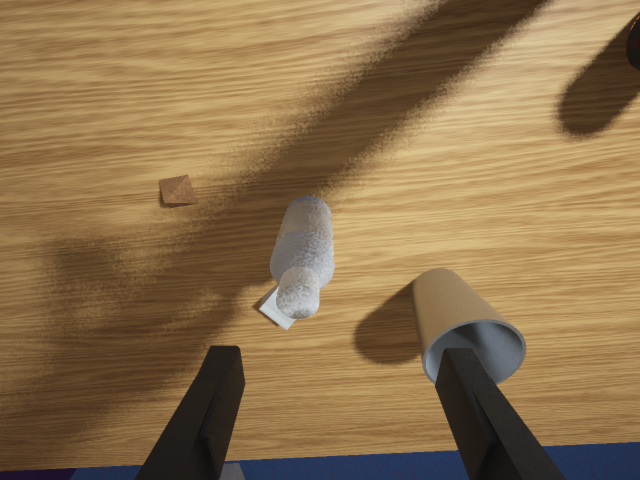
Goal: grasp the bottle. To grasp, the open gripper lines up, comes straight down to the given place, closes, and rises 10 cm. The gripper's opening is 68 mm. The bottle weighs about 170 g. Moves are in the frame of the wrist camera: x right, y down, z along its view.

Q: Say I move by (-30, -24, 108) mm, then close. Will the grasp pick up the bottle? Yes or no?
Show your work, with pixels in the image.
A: Open fingertips: (239, 268) and (335, 269)
Their height above the table: 119 mm
Way in: clear.
The fingers overlap it by 25 mm from their tips.
Width at the pads: 30 mm
Once gripped, the pads press on it about 30° from head-on.
Weight: about 170 g
Center of mass: (305, 244), 8 mm horizontally from the middle of where it's gripped
The pads can hold that.
Answer: Yes
